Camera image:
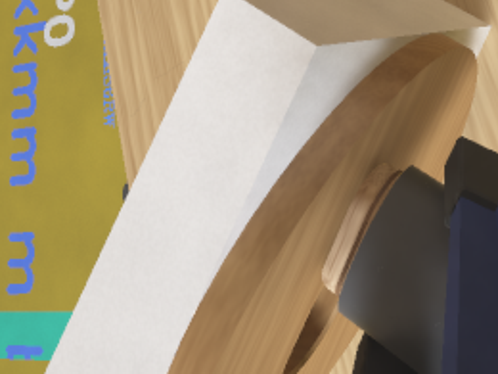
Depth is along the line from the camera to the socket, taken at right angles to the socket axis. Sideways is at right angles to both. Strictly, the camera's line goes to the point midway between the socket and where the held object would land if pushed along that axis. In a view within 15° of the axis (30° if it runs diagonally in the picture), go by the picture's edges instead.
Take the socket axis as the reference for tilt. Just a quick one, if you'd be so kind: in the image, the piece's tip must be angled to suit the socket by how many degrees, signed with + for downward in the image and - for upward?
-2°
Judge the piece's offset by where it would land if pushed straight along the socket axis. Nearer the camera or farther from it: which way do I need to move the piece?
Farther from it.
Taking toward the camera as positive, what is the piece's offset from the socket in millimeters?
27.3 mm
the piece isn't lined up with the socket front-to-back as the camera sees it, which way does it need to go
back, away from the camera
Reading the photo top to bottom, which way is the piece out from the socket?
Toward the top
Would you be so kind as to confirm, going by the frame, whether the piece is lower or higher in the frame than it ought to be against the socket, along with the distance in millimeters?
Higher, 18.2 mm
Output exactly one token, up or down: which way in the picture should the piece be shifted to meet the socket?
down
